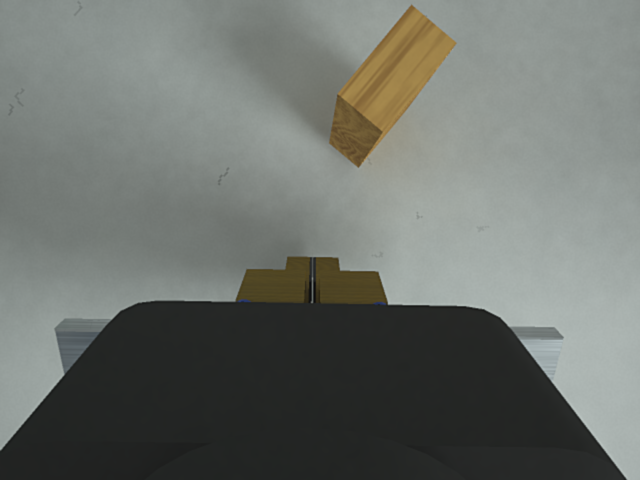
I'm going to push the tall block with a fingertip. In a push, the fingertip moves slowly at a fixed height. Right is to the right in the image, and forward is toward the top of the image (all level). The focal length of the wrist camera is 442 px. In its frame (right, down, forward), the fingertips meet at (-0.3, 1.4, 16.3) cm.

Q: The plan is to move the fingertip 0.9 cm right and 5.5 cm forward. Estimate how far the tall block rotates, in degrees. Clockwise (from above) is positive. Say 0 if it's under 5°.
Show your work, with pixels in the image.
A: The push goes from (312, 277) to (337, 129).
In the image, it goes mostly up.
The center of mass is at (379, 103). Projected to the push's height, it's at (371, 119).
The push's line passes left of the center of mass.
Pushing up, left of the center of mass, turns it clockwise.
Answer: 20

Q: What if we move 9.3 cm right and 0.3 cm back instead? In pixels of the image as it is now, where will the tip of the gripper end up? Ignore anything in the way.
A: (562, 284)

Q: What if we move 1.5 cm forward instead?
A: (312, 236)

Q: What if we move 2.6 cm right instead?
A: (383, 277)
